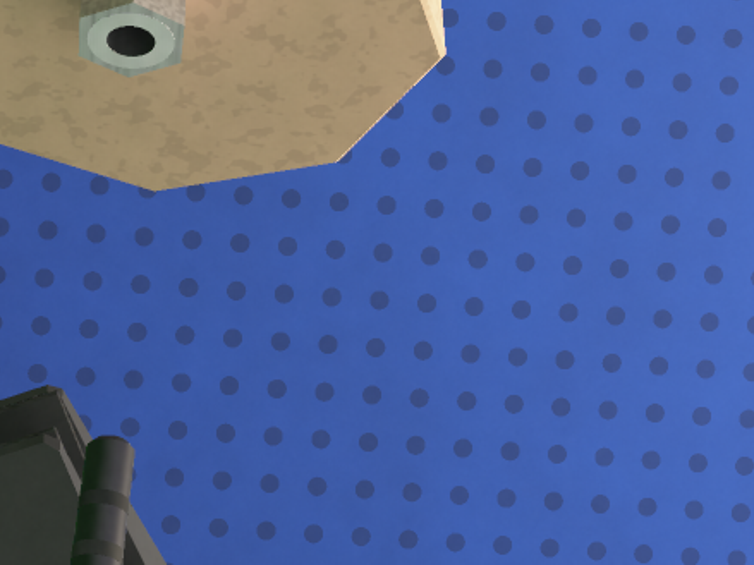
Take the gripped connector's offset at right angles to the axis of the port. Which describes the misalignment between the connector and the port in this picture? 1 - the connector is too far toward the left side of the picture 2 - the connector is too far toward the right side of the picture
2
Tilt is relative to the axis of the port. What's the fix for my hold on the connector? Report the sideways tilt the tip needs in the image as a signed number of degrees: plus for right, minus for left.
-3°
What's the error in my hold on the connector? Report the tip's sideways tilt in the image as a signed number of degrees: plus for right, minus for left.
3°
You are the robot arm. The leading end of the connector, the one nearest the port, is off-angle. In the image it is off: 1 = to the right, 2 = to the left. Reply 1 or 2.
1
